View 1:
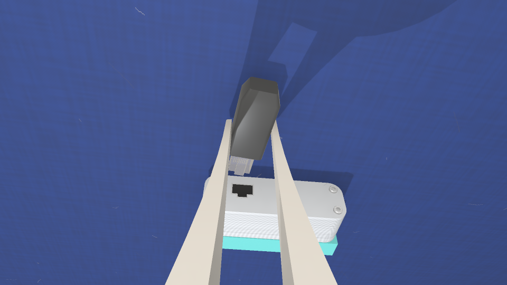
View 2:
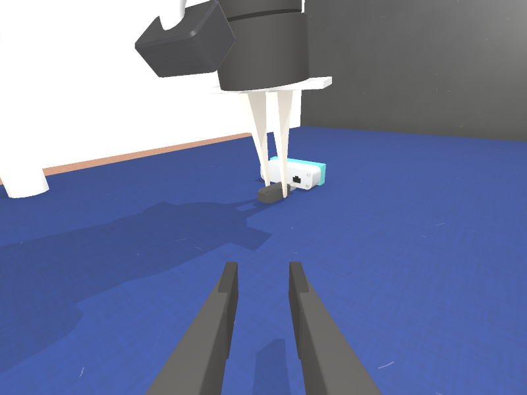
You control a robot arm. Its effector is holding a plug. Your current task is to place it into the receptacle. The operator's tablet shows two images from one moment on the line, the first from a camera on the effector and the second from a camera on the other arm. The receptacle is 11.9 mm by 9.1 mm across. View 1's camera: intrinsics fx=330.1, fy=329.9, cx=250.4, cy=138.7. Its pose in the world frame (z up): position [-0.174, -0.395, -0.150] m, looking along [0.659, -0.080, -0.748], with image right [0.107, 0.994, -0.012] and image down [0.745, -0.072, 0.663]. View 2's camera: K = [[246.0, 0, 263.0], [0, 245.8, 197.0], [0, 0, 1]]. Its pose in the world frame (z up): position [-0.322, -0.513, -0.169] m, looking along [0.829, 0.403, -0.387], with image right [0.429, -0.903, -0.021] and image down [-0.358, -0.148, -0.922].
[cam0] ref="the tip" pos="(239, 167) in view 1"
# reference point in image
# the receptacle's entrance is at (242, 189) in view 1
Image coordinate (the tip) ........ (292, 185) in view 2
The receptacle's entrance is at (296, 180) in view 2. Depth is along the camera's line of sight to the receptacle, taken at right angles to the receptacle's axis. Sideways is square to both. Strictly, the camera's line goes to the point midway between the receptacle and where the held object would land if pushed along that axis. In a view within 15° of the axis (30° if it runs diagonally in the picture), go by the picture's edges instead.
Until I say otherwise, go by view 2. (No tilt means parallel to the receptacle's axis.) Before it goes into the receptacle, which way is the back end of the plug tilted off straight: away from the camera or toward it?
The back end is tilted 6° away from the camera.
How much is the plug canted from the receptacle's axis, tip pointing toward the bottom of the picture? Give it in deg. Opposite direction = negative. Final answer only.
+5
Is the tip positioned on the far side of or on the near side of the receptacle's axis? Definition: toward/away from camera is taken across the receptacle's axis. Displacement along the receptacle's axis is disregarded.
Near side
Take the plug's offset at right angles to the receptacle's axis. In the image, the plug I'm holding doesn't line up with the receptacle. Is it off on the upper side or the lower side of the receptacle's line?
lower
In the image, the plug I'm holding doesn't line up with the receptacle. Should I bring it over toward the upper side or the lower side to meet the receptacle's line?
upper
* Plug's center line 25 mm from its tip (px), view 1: (248, 135)
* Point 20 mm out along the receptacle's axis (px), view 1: (245, 165)
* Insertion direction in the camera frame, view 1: [-0.10, 0.74, 0.66]
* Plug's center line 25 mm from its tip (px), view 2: (279, 190)
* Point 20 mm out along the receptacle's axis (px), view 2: (288, 184)
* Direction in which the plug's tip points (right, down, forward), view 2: [0.70, -0.28, 0.66]
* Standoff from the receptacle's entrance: 16.1 mm
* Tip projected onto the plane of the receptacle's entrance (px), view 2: (298, 181)
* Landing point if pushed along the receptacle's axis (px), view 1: (237, 186)
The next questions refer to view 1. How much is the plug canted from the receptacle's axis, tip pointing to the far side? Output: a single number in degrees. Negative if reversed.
0
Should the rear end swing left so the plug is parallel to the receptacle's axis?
Yes
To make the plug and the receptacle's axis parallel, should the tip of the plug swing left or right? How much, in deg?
7 degrees right
